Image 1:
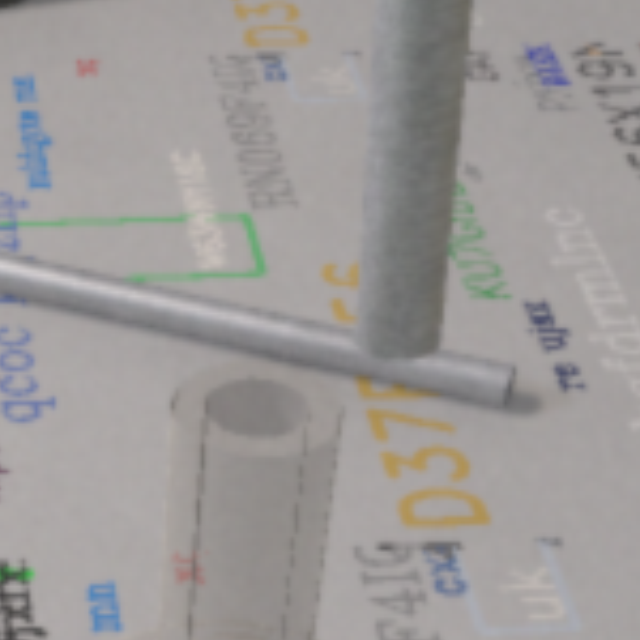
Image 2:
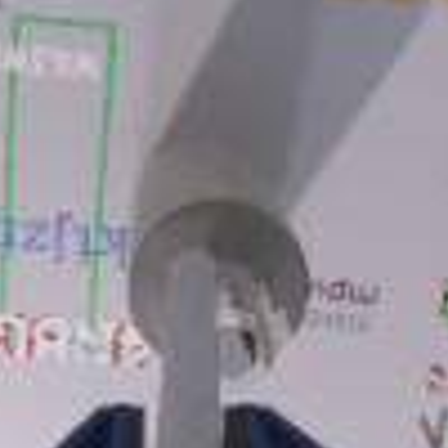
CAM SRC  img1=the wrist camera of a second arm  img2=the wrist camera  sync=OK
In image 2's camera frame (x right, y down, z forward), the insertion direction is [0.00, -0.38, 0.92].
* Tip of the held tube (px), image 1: (397, 339)
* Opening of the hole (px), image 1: (257, 407)
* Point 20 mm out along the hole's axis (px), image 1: (277, 190)
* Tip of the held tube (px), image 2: (193, 270)
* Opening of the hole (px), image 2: (230, 352)
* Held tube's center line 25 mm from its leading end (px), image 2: (191, 324)
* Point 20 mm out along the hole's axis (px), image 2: (238, 394)
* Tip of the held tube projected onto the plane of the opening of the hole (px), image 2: (193, 268)
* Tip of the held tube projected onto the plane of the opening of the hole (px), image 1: (395, 353)
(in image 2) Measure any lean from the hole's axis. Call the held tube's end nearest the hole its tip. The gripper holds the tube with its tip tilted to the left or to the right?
The tip is tilted to the right.
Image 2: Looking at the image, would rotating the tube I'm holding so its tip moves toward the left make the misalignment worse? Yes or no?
No
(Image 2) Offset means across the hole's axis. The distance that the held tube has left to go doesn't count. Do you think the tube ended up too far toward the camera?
Yes
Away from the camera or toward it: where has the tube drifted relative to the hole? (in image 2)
Toward it
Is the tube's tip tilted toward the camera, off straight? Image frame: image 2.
Yes.
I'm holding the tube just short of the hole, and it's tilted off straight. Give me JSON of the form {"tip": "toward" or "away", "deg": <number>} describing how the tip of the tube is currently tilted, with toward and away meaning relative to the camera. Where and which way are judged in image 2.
{"tip": "toward", "deg": 2.2}
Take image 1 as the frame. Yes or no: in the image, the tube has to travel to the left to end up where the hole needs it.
Yes
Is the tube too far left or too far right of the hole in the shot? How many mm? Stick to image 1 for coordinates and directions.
Right, 11 mm
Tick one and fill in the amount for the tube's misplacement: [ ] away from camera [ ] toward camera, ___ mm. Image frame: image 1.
Away from camera, 10 mm
